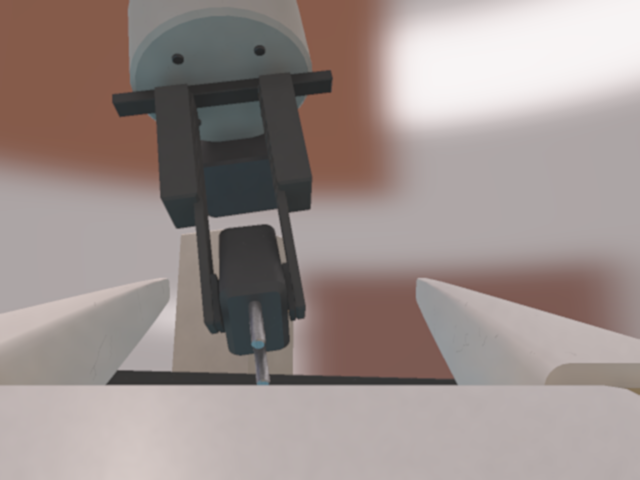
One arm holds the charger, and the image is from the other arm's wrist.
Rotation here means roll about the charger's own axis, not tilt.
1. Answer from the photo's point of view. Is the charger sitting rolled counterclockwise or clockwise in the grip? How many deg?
clockwise, 3°
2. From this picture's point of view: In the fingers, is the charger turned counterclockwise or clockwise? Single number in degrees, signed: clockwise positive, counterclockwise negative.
+3
